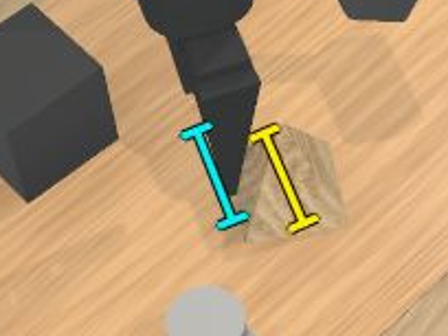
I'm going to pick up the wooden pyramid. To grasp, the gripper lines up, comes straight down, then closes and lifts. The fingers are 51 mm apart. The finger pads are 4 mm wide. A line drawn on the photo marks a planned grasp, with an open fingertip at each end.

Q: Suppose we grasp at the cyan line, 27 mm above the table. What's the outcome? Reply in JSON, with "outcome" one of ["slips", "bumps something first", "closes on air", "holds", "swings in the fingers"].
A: {"outcome": "closes on air"}
